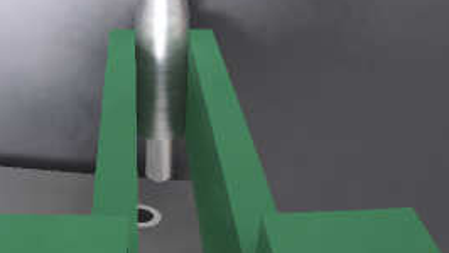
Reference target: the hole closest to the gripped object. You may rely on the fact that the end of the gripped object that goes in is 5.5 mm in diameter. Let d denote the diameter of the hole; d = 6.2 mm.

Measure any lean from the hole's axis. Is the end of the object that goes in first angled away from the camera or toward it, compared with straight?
away

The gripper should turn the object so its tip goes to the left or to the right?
So the tip goes to the left.

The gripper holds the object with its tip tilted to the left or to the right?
The tip is tilted to the right.

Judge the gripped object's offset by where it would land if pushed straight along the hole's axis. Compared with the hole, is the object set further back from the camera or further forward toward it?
Further back

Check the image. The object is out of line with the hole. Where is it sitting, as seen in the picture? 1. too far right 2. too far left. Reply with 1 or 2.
1
